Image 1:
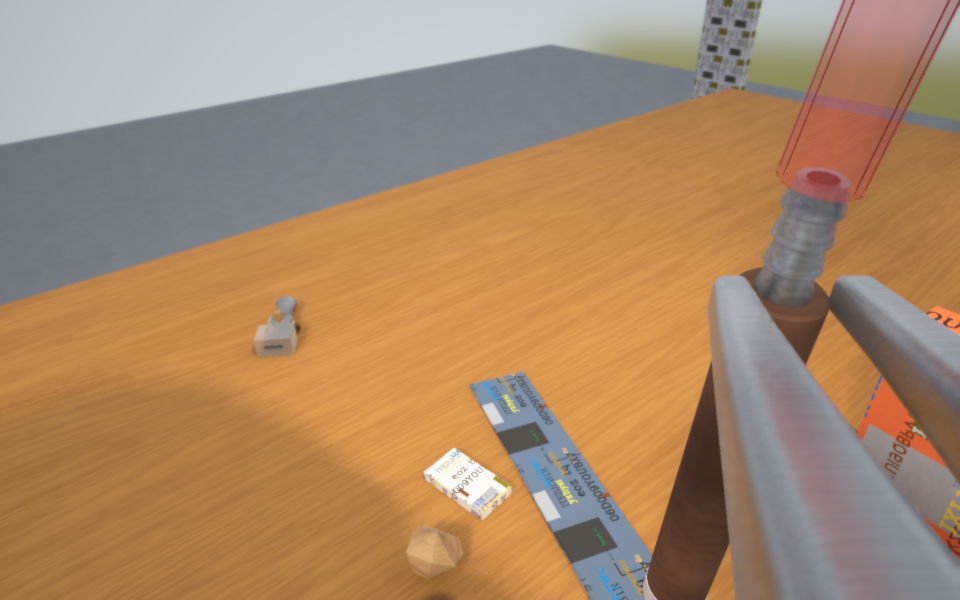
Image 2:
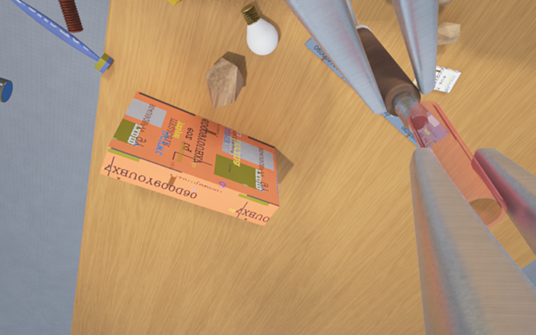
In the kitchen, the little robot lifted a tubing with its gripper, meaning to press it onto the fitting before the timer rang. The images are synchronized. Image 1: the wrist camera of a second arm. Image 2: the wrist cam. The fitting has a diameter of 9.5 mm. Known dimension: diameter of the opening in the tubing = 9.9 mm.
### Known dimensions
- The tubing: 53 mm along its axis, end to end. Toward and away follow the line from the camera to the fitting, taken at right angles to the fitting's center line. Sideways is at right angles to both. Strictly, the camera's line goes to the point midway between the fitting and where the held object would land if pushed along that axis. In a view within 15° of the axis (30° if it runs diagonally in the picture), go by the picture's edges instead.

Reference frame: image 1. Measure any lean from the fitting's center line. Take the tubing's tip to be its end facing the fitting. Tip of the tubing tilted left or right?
Left
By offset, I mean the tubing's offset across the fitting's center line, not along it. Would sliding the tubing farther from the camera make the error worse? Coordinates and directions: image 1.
No
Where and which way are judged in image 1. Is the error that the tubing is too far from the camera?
No
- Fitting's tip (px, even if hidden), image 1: [823, 177]
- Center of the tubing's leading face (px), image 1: [819, 182]
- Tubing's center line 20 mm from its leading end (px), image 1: [883, 38]
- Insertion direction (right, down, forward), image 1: [0.00, 0.79, 0.61]
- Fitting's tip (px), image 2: [418, 124]
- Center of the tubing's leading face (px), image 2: [424, 115]
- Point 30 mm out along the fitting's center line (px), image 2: [449, 170]
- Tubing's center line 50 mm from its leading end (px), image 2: [475, 205]
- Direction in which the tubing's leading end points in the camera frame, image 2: [0.09, -0.58, 0.81]
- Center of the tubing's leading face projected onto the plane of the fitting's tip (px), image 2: [423, 113]
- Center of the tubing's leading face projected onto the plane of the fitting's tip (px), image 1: [816, 189]
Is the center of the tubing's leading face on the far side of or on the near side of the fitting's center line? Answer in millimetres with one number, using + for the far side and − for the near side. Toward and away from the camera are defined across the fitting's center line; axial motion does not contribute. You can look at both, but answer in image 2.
-3.0
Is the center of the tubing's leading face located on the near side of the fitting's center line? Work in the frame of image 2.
Yes
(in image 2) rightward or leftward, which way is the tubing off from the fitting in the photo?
rightward
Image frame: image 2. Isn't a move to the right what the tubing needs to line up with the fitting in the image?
No
